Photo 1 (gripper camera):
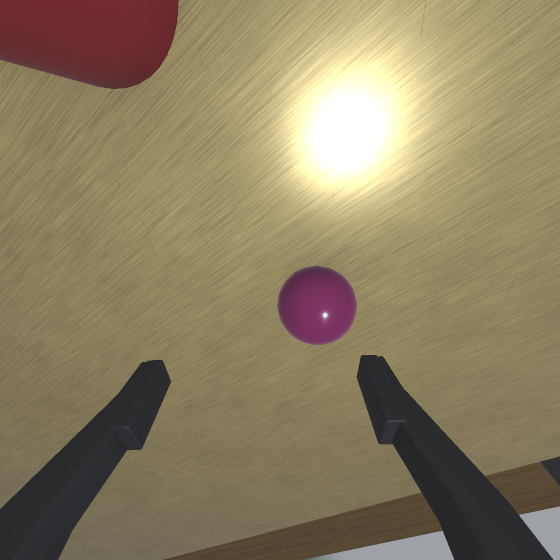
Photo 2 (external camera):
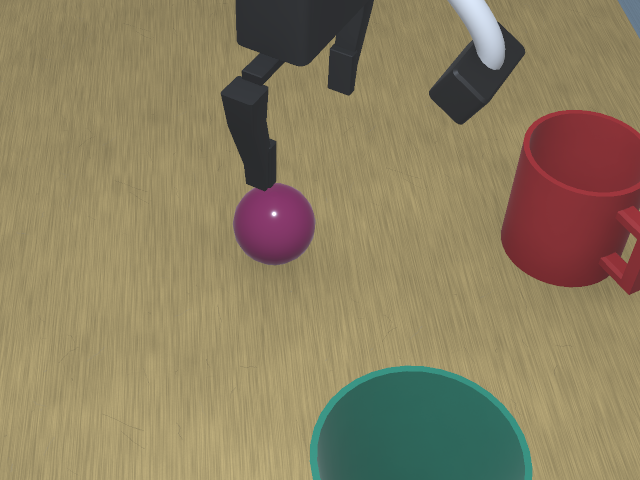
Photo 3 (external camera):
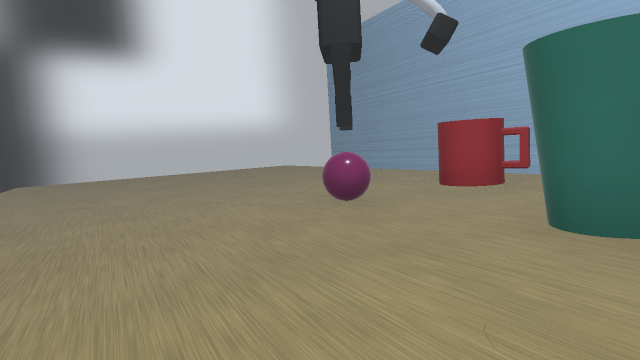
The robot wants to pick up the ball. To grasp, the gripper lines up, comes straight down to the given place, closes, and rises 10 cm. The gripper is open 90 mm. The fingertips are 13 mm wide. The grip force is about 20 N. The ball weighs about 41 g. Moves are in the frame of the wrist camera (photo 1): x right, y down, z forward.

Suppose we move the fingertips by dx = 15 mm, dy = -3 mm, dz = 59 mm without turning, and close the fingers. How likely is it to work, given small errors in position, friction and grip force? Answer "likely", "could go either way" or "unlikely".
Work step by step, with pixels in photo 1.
Open fingertips: (225, 336) and (352, 333)
Their height above the table: 24 mm
Way in: clear.
The fingers overlap it by 17 mm from their tips.
They only catch its edge, so the first finger pushes it aside.
Answer: unlikely

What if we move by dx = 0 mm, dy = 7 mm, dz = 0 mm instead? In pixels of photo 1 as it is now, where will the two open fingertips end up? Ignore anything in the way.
(167, 386) and (358, 382)

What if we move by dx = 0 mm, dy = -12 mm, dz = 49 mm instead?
(201, 326) and (334, 323)

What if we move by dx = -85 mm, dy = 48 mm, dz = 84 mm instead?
(111, 390) and (221, 388)

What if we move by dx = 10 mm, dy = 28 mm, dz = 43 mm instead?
(214, 388) and (352, 385)
